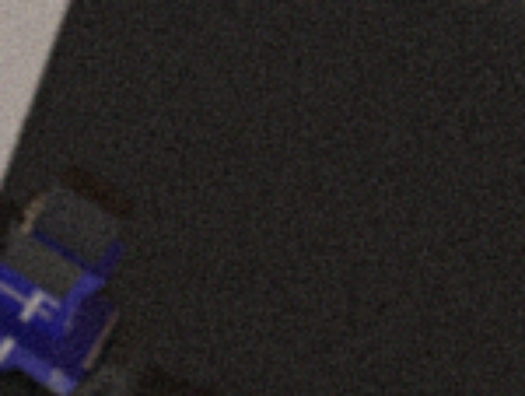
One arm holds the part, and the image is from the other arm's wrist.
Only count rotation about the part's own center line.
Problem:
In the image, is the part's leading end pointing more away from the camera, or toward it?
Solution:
Toward
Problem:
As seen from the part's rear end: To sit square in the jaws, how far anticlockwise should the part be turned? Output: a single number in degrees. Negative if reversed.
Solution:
-12
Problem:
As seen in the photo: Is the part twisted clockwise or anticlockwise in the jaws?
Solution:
Clockwise
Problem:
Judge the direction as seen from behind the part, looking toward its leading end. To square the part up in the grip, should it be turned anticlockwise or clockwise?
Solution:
Clockwise
